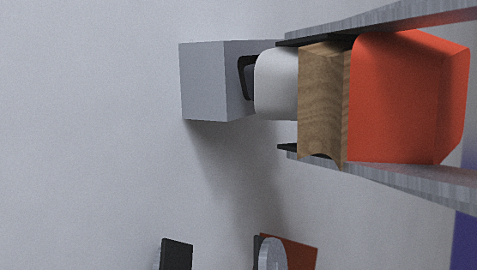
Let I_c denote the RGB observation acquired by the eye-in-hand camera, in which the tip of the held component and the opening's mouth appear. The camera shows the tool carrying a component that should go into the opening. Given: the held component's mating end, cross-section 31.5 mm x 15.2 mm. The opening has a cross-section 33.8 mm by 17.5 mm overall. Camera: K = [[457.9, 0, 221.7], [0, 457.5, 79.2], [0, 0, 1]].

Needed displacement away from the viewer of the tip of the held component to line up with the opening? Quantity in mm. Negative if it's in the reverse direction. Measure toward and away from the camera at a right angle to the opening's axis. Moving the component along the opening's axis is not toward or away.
5.8
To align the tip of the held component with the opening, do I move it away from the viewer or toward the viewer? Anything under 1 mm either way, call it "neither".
Away
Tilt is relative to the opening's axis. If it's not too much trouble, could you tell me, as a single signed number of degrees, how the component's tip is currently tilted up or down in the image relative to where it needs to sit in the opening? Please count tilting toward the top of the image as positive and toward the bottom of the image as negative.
+7°
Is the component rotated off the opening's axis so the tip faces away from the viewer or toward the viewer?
Away
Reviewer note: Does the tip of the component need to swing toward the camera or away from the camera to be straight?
The tip needs to swing 5° toward the camera.
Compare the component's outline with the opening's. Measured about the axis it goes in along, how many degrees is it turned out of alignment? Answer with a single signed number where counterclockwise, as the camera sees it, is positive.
+6 degrees
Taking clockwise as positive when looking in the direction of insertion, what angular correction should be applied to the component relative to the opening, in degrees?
6°
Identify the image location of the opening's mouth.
(259, 76)
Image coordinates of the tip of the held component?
(265, 77)
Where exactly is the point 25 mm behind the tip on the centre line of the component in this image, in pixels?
(319, 85)
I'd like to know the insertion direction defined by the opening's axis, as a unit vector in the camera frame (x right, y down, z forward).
[-0.82, 0.00, 0.58]
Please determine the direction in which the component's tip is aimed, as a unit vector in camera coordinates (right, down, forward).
[-0.76, -0.12, 0.64]
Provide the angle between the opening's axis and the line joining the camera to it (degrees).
59°
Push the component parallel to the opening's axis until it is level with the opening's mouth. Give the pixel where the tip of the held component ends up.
(253, 77)
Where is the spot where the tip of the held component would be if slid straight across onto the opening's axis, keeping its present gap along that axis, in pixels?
(272, 76)
